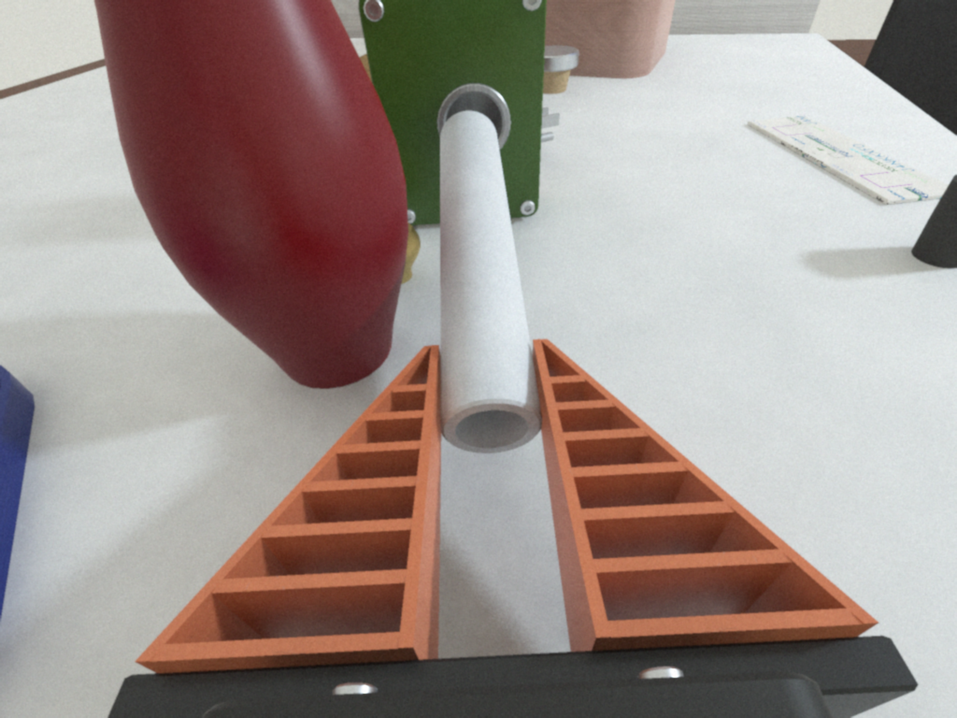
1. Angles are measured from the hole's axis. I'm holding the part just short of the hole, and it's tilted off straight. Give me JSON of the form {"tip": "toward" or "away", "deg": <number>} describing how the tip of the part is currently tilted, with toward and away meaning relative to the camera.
{"tip": "toward", "deg": 7}
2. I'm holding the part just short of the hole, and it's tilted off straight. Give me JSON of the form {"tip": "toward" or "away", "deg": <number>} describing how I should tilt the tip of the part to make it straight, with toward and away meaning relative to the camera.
{"tip": "away", "deg": 7}
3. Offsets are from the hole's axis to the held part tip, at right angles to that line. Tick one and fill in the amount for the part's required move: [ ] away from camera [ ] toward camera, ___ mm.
Toward camera, 1.9 mm
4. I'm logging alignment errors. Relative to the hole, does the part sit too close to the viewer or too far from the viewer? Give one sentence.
It sits too far from the viewer.
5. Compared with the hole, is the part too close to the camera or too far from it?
Too far
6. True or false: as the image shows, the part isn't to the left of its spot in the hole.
False
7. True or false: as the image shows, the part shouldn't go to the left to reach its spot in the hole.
True
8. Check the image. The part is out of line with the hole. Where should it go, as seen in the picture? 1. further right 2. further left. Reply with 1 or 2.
1
